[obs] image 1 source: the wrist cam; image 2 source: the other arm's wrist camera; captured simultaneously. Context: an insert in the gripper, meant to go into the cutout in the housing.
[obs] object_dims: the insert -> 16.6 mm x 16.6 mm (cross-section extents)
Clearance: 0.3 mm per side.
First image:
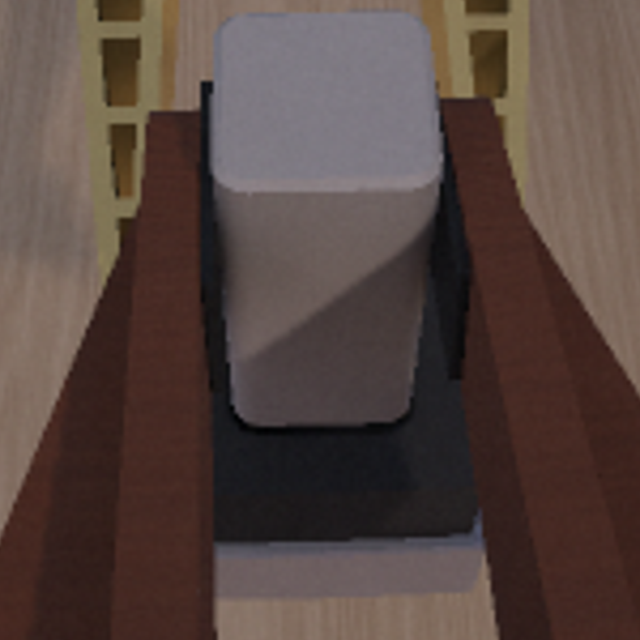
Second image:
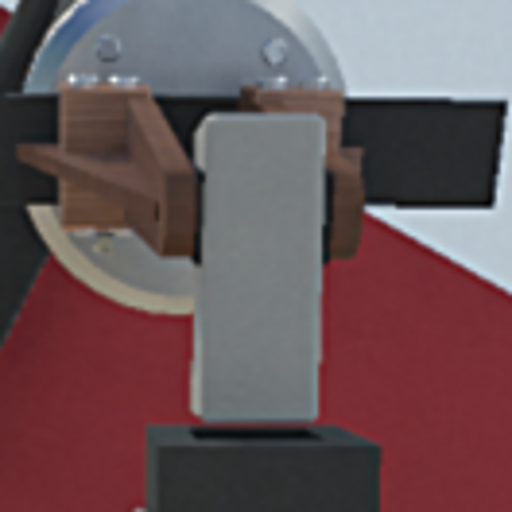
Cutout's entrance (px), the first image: [318, 352]
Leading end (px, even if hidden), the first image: [319, 349]
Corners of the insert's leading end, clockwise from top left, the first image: [240, 283], [393, 280], [403, 418], [240, 422]
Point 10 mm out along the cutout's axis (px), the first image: [319, 303]
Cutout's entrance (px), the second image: [253, 434]
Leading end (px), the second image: [252, 418]
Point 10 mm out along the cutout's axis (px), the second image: [255, 365]
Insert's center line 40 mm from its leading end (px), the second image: [258, 133]
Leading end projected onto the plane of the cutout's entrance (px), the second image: [252, 433]
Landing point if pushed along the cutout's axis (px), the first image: [319, 360]

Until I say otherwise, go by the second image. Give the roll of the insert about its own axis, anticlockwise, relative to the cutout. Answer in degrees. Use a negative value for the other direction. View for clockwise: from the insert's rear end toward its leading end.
0.0

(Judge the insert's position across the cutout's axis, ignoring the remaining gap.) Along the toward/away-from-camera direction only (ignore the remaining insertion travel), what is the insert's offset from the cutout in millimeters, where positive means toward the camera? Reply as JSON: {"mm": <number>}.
{"mm": -0.9}

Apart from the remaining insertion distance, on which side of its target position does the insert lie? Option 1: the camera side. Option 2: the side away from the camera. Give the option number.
2

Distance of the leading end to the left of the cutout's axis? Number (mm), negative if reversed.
0.2
